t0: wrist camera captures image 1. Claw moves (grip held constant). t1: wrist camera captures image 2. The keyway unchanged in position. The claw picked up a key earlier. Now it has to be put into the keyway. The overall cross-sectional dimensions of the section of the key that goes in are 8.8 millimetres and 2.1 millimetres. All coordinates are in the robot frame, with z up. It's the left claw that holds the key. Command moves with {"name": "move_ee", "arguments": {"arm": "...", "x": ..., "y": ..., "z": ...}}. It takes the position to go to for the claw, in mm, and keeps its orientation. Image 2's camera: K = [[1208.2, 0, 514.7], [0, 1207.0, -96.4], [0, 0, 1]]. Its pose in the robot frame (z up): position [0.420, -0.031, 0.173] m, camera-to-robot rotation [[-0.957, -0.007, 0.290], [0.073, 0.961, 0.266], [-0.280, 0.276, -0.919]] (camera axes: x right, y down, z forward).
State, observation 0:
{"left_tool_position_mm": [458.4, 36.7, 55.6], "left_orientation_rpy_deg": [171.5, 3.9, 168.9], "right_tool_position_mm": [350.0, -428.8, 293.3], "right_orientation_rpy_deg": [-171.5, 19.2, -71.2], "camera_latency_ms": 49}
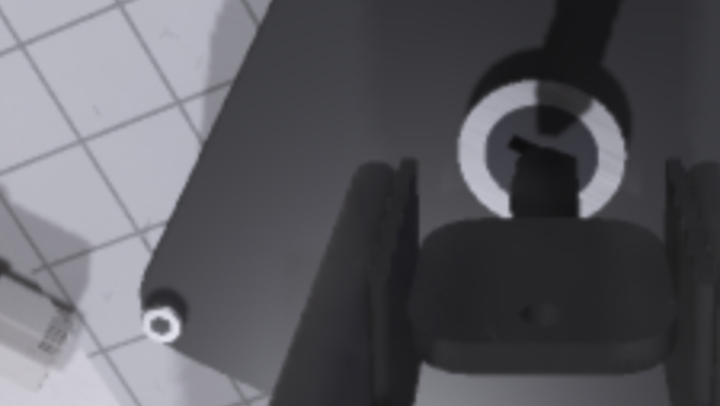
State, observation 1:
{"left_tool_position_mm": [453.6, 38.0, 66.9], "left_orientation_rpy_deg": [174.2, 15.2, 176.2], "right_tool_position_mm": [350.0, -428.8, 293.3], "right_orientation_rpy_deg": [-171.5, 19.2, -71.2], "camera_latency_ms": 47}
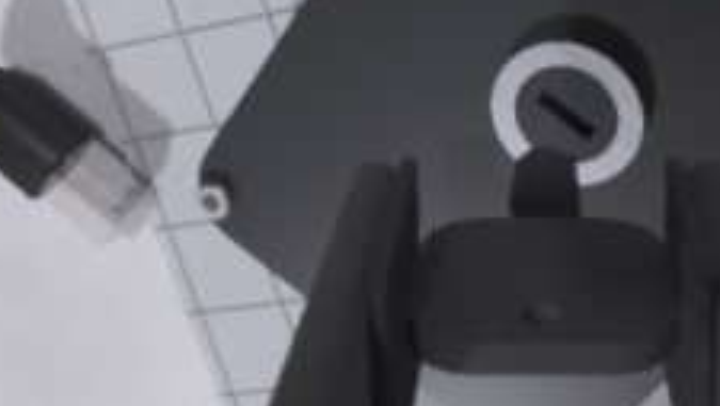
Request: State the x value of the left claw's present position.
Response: 453.6
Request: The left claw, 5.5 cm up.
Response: {"name": "move_ee", "arguments": {"arm": "left", "x": 453.6, "y": 38.0, "z": 121.9}}
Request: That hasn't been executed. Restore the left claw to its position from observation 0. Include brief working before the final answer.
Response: Now at [453.6, 38.0, 66.9]
Move by [4.8, -1.3, -11.3]
x: 453.6 + 4.8 = 458.4
y: 38.0 - 1.3 = 36.7
z: 66.9 - 11.3 = 55.6
Final answer: {"name": "move_ee", "arguments": {"arm": "left", "x": 458.4, "y": 36.7, "z": 55.6}}
